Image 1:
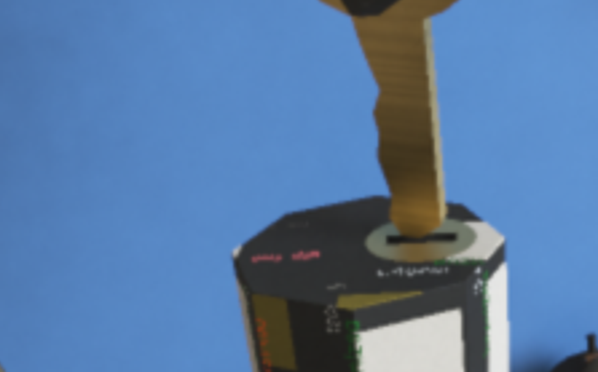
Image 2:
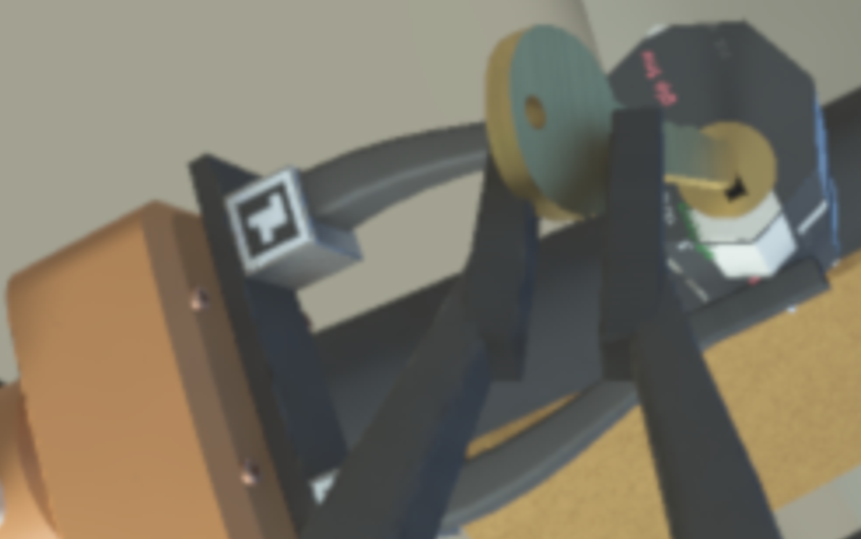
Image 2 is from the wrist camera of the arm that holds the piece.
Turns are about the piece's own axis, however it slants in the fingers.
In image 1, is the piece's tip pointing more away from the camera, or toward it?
Away
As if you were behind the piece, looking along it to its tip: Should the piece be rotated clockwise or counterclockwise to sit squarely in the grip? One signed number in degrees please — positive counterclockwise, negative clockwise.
-8
